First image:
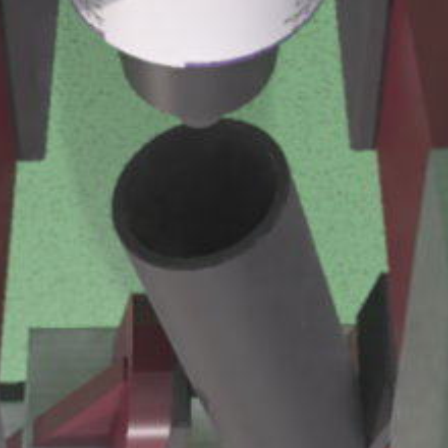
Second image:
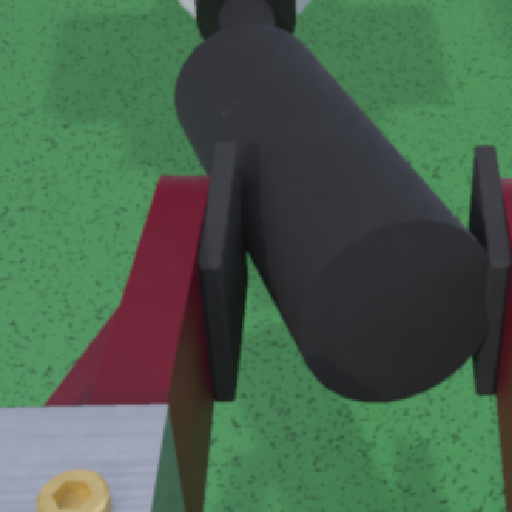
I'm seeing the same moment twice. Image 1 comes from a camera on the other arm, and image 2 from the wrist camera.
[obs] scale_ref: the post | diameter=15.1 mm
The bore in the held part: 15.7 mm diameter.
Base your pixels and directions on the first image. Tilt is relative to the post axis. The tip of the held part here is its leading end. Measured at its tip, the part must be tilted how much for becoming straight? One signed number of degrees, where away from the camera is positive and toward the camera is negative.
-9.0°
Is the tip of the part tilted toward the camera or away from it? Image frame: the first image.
away
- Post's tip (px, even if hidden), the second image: (248, 53)
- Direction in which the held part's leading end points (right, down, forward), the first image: [-0.11, -0.68, -0.72]
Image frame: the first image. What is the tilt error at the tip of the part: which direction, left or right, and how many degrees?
Left, 12.9°
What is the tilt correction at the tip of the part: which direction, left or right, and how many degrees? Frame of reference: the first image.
Right, 12.9°
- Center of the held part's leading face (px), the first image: (200, 189)
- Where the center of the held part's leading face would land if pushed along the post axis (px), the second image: (247, 41)
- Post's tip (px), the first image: (199, 106)
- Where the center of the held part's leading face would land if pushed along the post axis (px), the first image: (199, 123)
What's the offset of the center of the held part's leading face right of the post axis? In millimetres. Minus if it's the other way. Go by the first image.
0.0
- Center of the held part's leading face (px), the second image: (249, 94)
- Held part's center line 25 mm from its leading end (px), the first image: (252, 316)
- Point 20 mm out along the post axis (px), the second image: (252, 135)
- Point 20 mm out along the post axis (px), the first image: (200, 202)
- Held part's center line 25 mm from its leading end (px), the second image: (308, 178)
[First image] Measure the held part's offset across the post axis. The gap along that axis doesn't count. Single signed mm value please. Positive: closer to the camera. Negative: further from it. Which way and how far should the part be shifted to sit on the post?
-1.8
